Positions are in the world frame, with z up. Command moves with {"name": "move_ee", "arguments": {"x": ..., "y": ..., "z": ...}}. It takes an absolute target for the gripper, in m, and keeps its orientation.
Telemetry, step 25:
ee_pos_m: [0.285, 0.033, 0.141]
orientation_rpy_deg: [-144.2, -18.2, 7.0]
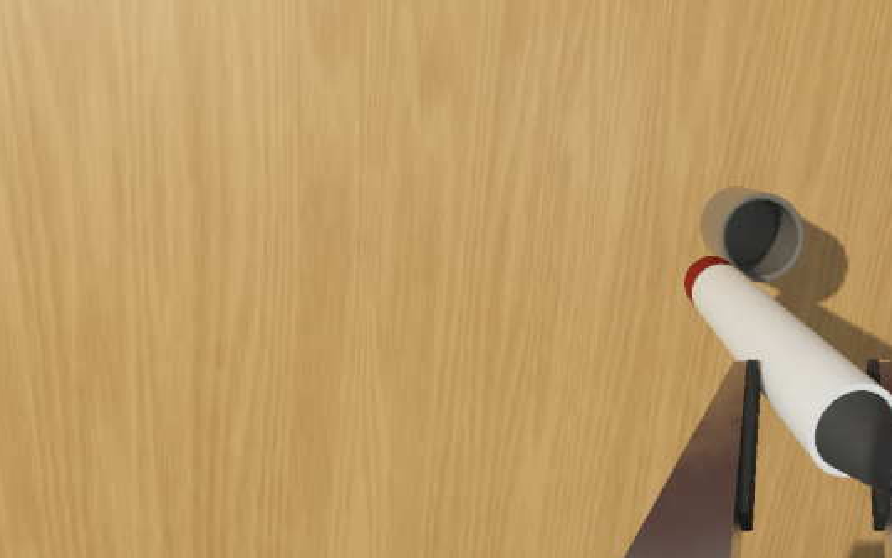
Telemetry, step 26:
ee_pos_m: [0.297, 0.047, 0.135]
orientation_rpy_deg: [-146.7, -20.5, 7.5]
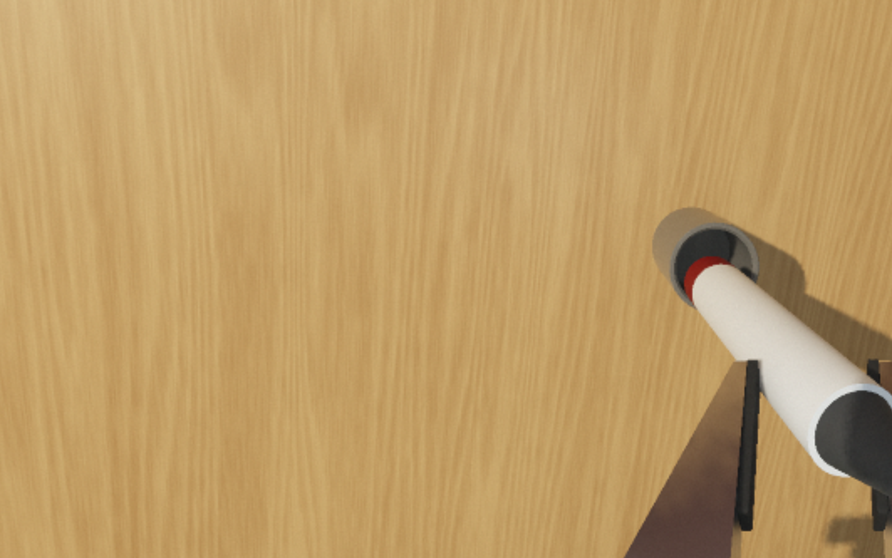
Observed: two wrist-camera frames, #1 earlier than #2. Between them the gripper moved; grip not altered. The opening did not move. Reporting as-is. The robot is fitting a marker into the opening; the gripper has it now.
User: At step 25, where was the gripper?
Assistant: [0.285, 0.033, 0.141]
